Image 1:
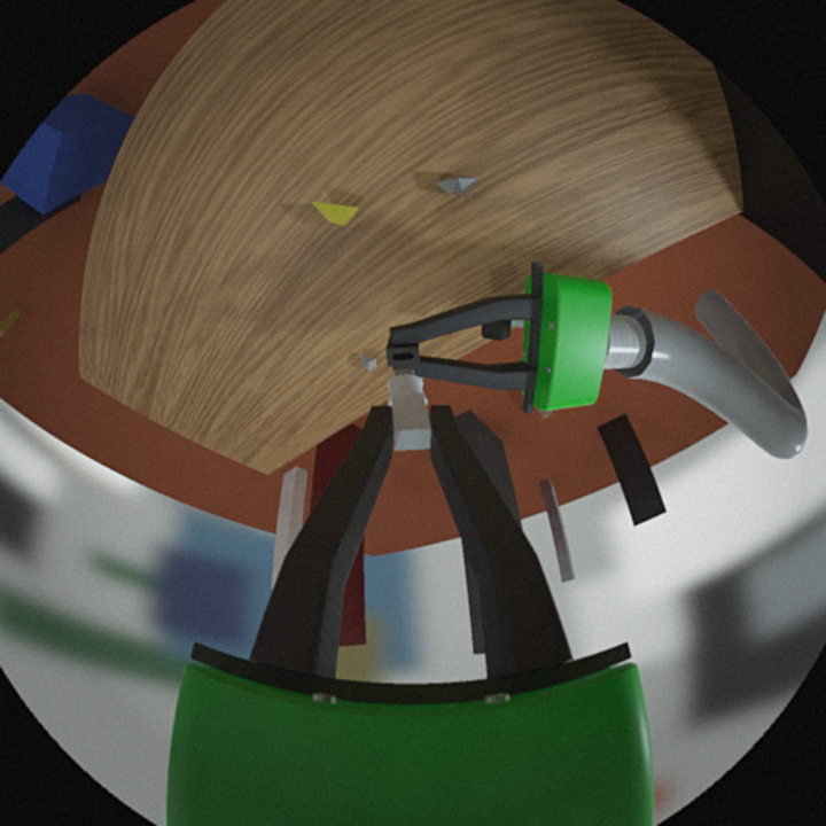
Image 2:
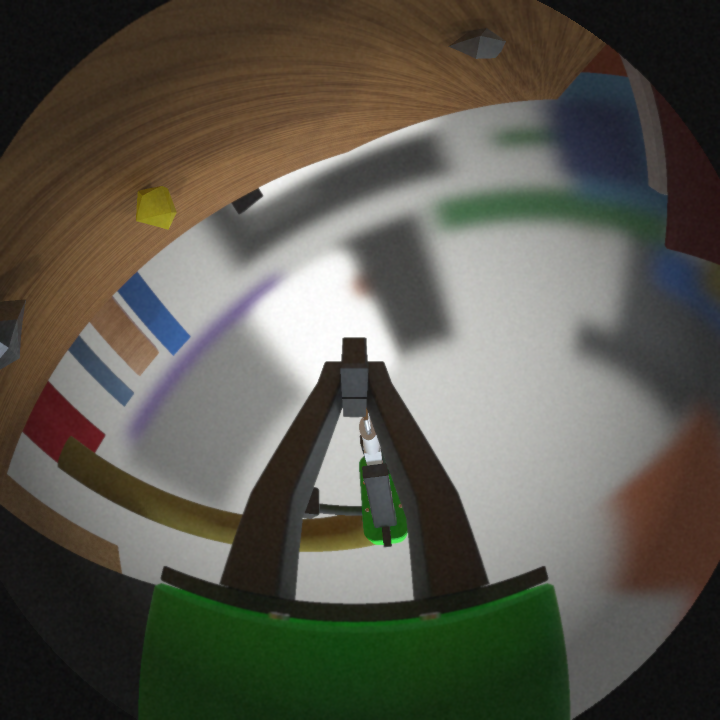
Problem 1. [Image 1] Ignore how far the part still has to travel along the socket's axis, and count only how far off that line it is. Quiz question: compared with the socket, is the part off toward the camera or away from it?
Away from it
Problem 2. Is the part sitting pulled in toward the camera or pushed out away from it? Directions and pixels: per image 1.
Pushed out away from the camera, 6.5 mm.
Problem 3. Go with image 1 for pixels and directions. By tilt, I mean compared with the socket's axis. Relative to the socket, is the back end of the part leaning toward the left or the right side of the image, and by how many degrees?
Toward the right side, 5 degrees
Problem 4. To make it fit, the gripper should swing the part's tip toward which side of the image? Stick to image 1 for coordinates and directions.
Right
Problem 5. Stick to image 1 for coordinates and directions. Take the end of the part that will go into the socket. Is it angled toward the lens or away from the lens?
Toward the lens
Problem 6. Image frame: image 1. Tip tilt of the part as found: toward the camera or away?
As found, the tip is tilted 8° toward the camera.
